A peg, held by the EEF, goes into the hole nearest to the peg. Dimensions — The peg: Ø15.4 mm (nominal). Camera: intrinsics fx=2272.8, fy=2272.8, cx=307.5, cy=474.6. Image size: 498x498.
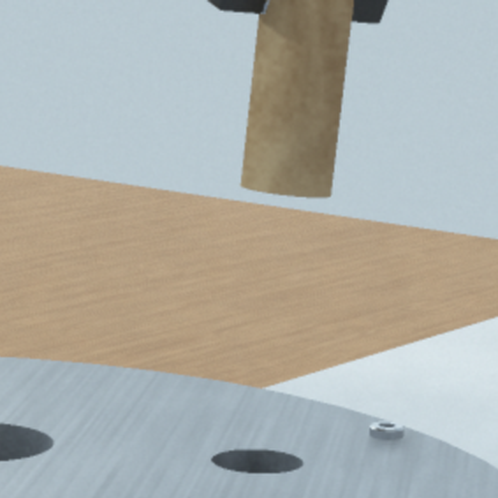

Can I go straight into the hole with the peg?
No. Tilt the peg's tail end 3.9° left and 2.7° to the near side, pivoting on its lower end. Shift the peg 2.8 mm left and 8.2 mm to the near side. Then guide it straight in.
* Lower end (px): (285, 190)
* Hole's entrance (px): (257, 461)
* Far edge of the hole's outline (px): (258, 449)
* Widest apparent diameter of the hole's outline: 92 px
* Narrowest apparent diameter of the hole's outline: 24 px
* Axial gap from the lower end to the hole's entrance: 45.1 mm
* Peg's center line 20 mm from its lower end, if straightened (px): (291, 71)
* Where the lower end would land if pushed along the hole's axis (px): (274, 449)
